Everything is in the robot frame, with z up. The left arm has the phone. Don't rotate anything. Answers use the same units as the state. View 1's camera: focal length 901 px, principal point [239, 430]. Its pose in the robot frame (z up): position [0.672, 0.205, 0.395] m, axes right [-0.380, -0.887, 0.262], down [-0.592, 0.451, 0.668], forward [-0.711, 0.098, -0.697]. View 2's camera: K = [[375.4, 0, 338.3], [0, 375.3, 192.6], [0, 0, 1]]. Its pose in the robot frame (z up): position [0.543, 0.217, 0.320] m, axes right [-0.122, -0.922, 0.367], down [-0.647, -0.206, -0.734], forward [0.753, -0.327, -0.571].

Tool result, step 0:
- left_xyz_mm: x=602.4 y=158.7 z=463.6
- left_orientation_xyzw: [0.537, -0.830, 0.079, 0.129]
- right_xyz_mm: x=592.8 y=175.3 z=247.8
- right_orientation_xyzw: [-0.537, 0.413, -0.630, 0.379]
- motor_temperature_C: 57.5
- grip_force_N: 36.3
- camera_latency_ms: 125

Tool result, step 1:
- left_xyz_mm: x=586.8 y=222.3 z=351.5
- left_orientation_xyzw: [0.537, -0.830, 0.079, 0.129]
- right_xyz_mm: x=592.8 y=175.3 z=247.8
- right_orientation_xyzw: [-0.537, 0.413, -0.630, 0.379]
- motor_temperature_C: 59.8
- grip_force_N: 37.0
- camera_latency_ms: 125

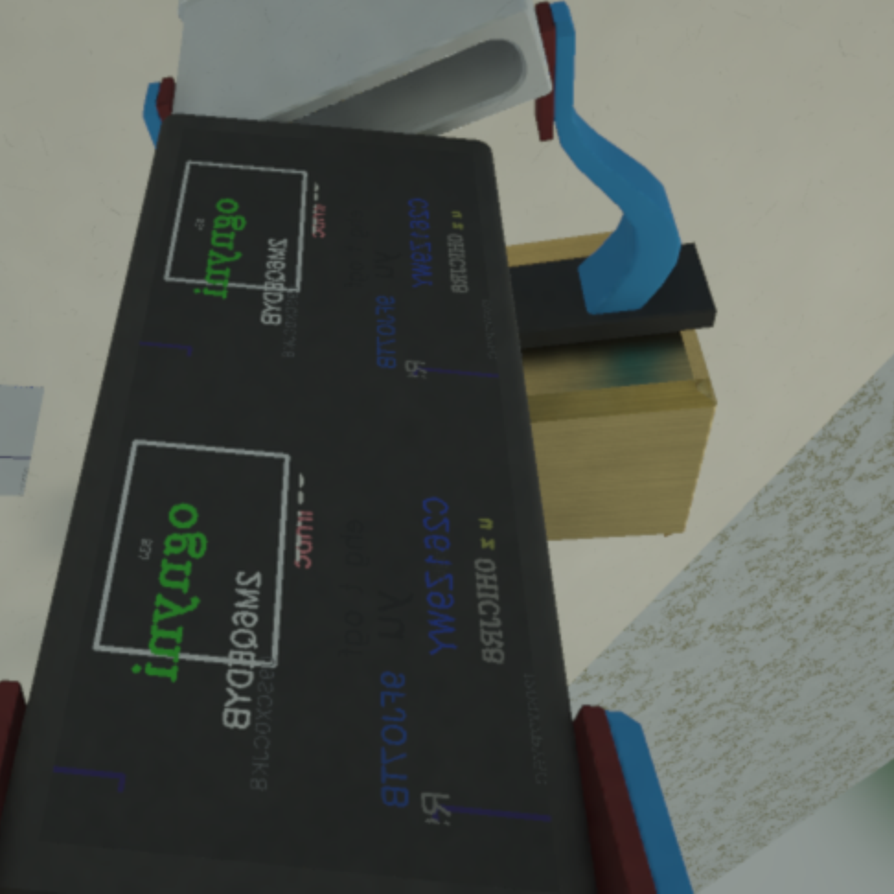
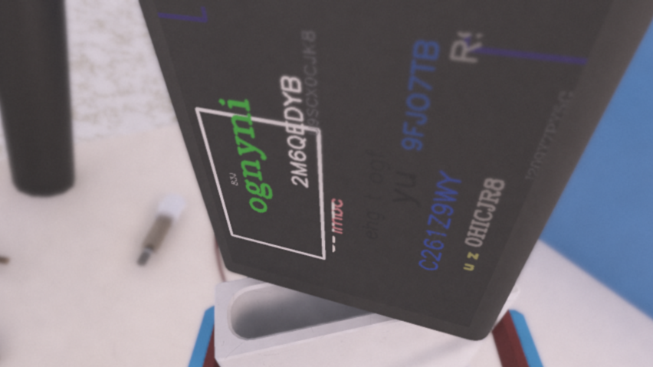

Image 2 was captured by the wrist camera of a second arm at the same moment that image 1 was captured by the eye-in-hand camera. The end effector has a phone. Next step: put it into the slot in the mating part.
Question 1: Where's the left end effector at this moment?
x=586.8 y=222.3 z=351.5
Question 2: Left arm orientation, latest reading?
[0.537, -0.830, 0.079, 0.129]
